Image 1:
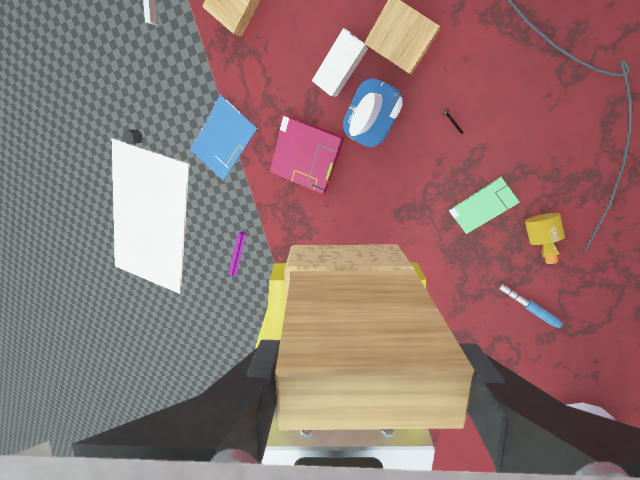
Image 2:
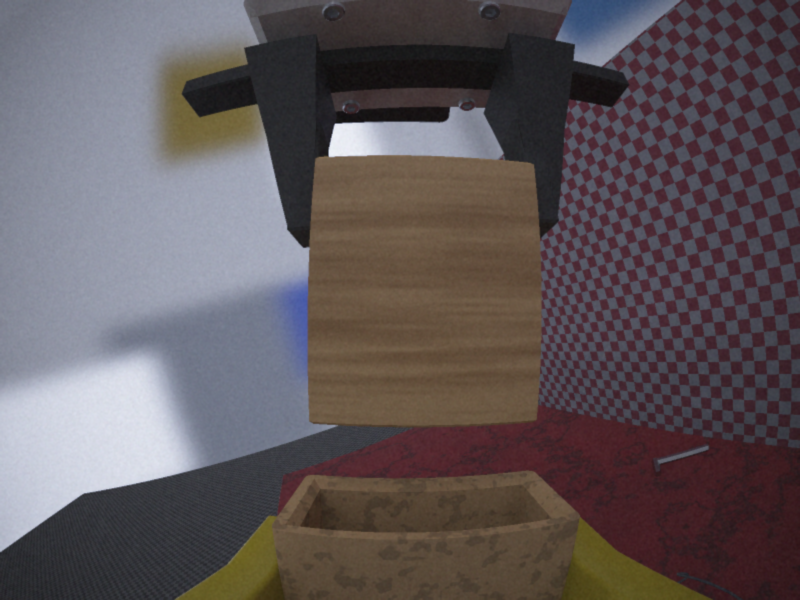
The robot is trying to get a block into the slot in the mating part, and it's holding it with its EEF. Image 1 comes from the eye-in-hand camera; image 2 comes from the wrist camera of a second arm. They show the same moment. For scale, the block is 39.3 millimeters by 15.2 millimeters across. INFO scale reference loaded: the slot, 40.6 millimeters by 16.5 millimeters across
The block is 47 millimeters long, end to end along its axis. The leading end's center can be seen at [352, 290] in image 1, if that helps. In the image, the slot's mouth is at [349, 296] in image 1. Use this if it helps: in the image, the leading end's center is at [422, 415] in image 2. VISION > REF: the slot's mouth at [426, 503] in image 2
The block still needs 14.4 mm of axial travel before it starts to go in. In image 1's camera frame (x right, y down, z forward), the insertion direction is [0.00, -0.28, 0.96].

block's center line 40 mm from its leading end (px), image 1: [369, 379]
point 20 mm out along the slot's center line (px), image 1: [354, 323]
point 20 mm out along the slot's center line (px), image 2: [427, 393]
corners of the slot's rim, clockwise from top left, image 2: [320, 482], [522, 477], [555, 513], [297, 521]
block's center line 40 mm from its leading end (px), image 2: [424, 203]
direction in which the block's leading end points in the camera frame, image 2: [-0.01, 1.00, -0.03]
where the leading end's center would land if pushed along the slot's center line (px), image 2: [421, 484]
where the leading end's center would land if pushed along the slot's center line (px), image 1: [348, 274]
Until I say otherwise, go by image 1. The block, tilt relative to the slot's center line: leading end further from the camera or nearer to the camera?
nearer
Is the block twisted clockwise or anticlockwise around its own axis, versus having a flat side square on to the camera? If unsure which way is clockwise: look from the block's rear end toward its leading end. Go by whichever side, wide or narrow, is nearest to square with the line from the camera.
clockwise
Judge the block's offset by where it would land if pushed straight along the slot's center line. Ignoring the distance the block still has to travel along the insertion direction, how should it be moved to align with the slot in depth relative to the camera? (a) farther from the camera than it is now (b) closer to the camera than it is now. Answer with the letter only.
a
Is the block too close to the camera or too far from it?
Too close
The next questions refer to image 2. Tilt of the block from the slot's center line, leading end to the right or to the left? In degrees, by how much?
left, 1 deg
